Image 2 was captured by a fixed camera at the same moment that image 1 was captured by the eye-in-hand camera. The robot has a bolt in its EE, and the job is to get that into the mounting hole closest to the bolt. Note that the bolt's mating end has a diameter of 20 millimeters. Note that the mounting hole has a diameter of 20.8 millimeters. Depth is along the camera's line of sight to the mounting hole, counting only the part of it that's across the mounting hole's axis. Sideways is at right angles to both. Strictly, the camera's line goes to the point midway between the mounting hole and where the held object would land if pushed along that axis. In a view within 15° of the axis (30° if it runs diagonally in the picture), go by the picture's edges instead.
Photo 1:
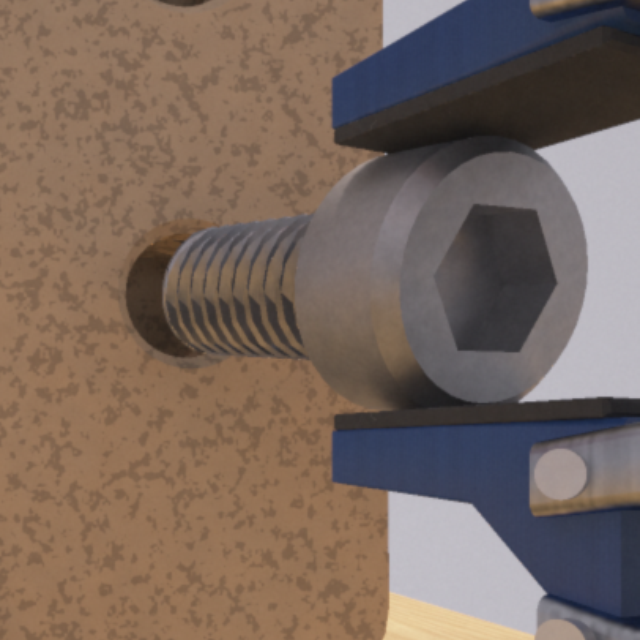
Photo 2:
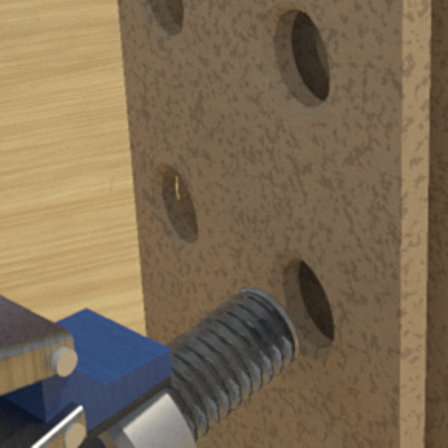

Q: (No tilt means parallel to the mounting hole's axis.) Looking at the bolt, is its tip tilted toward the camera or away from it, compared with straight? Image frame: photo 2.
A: away
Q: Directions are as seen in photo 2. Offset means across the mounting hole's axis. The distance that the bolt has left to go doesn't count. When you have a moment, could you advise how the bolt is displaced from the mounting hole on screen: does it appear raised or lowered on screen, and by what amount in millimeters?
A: Lowered, 1 mm
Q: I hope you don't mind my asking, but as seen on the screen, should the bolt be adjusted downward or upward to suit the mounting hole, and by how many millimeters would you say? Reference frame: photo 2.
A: Upward, 1 mm
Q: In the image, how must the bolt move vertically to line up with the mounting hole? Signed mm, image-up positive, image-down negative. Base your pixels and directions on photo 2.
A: +1 mm
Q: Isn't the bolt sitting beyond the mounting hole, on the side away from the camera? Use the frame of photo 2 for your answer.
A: Yes
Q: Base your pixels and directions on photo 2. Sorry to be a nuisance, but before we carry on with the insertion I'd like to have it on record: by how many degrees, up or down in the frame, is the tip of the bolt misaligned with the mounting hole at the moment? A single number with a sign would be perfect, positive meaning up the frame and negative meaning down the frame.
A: +14°
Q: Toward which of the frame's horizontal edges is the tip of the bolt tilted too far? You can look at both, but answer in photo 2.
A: Toward the top edge
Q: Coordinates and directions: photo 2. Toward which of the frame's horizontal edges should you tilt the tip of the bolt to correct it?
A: Toward the bottom edge
